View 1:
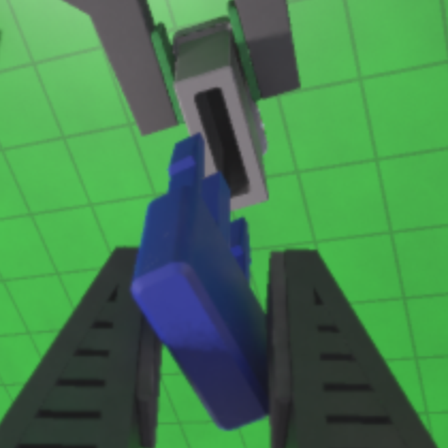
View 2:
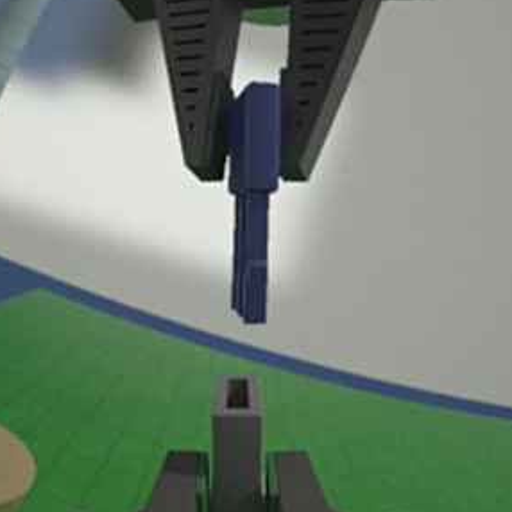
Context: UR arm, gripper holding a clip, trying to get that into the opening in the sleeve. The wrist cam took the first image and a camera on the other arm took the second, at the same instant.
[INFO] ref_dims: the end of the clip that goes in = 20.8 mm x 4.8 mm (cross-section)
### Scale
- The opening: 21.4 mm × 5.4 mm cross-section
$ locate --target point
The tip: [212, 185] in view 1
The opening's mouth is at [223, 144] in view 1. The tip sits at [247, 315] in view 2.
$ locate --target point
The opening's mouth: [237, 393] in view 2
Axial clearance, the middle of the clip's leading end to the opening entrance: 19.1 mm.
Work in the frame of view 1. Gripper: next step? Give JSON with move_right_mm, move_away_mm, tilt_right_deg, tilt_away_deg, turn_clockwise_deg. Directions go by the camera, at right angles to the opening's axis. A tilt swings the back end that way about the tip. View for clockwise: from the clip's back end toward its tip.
{"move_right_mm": 2.2, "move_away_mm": -0.4, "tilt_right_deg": 1, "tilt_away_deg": -1, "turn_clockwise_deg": 10}
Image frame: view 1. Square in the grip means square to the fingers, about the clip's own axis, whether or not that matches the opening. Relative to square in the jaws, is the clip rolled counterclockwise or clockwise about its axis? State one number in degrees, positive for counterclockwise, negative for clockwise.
+27
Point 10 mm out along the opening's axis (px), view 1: [224, 163]
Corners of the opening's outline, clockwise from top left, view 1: [192, 94], [220, 85], [252, 192], [225, 199]
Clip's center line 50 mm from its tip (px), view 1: [205, 348]
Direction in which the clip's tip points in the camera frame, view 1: [0.02, -0.56, 0.82]
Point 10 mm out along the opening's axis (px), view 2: [237, 353]
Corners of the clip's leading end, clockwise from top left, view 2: [230, 308], [249, 308], [266, 324], [244, 324]
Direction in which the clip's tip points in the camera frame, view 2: [-0.03, 1.00, -0.09]
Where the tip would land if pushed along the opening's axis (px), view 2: [246, 393]
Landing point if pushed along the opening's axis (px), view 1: [211, 147]
